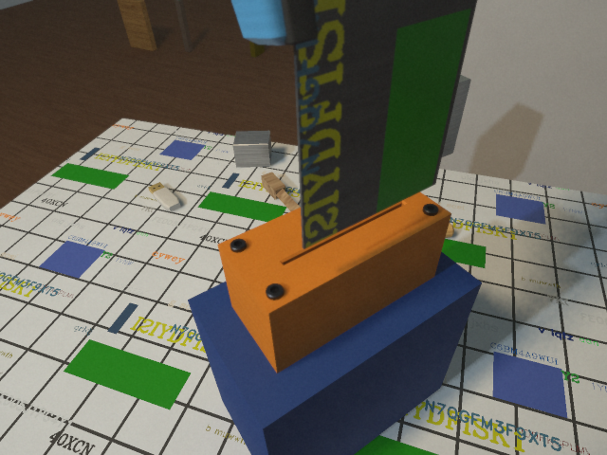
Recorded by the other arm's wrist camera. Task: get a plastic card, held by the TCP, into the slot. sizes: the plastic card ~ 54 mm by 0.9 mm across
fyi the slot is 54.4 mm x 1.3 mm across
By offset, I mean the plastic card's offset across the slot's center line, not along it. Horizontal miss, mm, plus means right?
8 mm
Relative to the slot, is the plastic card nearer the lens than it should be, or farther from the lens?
Nearer
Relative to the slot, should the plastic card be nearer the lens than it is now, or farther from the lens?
Farther
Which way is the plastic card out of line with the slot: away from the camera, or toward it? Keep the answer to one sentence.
It is out of line toward the camera.
